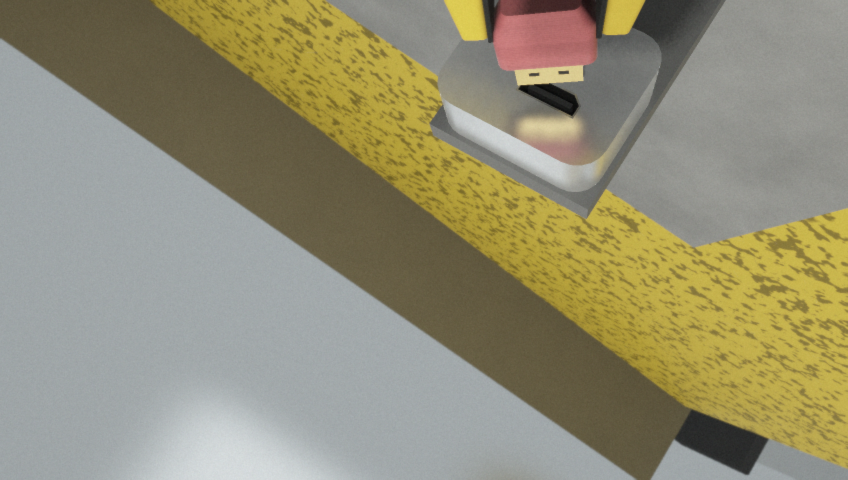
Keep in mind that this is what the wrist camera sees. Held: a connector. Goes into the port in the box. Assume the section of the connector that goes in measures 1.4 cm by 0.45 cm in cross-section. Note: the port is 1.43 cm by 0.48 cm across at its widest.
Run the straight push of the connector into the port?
Not yet. Tilt the connector's back end 3.8° right, pivoting on its leading end. Twist it 30.7° clockwise, as seen from its back end. Then slide it straight in.
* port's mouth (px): (550, 94)
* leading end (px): (550, 74)
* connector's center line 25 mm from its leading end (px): (541, 5)
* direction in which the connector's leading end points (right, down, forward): [0.24, 0.29, 0.93]
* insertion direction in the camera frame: [0.17, 0.28, 0.94]
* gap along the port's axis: 8.9 mm
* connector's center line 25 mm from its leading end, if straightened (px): (550, 4)
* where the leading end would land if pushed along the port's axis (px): (550, 94)
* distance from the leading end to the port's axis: 0.0 mm
